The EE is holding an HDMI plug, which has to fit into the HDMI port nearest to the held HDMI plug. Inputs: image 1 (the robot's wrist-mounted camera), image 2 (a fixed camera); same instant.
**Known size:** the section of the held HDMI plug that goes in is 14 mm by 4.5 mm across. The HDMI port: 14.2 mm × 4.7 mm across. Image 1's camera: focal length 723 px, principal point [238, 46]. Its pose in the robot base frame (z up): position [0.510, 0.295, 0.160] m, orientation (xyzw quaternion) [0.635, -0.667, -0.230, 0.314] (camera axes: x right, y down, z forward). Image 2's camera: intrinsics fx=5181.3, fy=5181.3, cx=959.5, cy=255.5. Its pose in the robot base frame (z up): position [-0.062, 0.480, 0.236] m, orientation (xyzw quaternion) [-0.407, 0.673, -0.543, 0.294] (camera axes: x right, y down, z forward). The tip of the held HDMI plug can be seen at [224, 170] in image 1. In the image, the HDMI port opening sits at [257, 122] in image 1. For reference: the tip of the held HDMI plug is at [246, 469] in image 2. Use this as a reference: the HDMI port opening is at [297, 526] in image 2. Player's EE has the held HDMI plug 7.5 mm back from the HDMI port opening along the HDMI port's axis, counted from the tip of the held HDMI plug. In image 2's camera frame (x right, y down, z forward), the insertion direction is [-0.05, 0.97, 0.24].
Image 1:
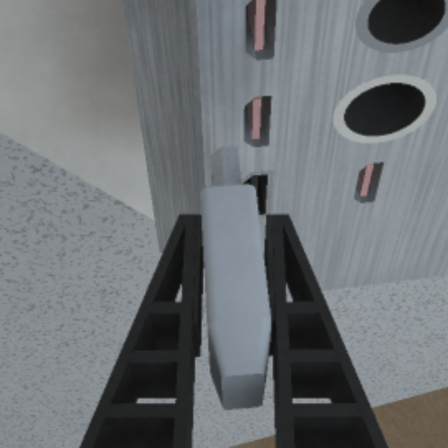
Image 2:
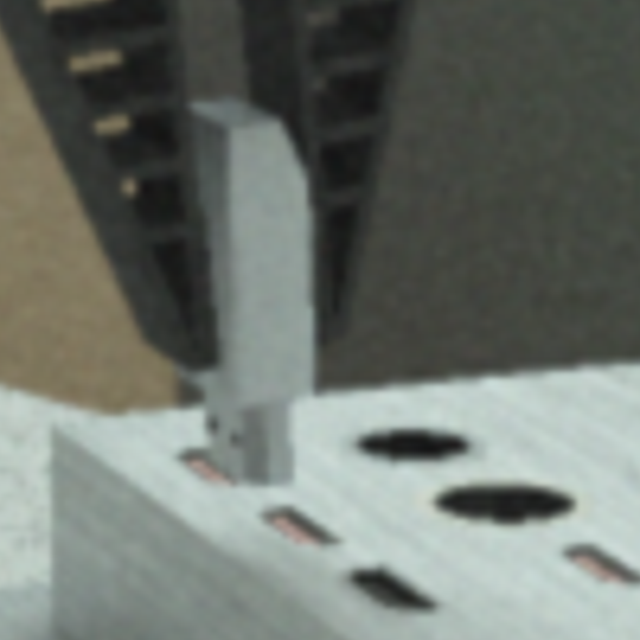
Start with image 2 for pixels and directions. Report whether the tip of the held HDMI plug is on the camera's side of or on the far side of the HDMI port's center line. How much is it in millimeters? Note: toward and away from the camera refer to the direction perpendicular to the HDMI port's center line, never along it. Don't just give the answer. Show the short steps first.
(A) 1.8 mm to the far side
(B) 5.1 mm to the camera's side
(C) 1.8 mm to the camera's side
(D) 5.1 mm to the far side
Image 2: tip at [246, 469], HDMI port at [297, 526]
Image 1: tip at [224, 170], HDMI port at [257, 122]
Let g be the gap along the axis, d the offset away from image 2's camera, and s the offset to the right in image 2
s ≈ -5.2 mm
In image 2 it looks 5.7 mm out along the axis: 0.96 g + 0.29 d = 5.7
In image 1 it looks 7.0 mm out along the axis: 0.79 g - 0.53 d + 0.31 s = 7.0
Solving: g = 7.5 mm, d = -5.1 mm
So: B
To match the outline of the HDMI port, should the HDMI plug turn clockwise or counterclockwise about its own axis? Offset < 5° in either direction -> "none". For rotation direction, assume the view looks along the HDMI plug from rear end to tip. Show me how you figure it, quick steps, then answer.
Across its tip, its midline runs from [225, 472] to [267, 466]
Matched to the HDMI port, that would run from [225, 472] to [267, 466]
So it's rolled about 0°
So: none
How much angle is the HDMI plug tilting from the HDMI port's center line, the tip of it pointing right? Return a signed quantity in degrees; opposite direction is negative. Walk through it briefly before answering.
Tip at [246, 469]
30 mm back along its center line: [236, 180]
If it were straight, that would be at [250, 180]
The difference has a component of 14.2 px left
At about 10.15 px/mm, that's 14.2 / 10.15 = 1.4 mm
Its rear end leans asin(1.4 / 30) = 3° that way, so its tip points right
So: +3
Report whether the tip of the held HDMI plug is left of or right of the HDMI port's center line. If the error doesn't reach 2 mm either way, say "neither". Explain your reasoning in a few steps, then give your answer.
Tip at [246, 469], HDMI port at [297, 526]
Gap along the axis ≈ 7.5 mm
Pushed straight in, it lands at [245, 541]
Its miss has a component of 51.4 px left
Scale that way ≈ 9.91 px/mm
Offset = 51.4 / 9.91 = 5.2 mm
So: Left
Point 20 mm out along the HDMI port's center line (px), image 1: [275, 221]
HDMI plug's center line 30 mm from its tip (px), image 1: [238, 343]
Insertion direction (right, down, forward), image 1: [-0.13, -0.70, 0.70]
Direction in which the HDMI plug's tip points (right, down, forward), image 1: [-0.08, -0.70, 0.71]
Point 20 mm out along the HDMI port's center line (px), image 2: [300, 337]
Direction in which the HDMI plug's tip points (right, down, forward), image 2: [0.00, 0.97, 0.25]
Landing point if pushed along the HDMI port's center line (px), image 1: [219, 136]
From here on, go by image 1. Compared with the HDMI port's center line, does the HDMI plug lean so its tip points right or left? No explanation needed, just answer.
Right
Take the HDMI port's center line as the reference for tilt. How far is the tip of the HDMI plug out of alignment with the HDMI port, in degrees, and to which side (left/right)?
2 degrees, right
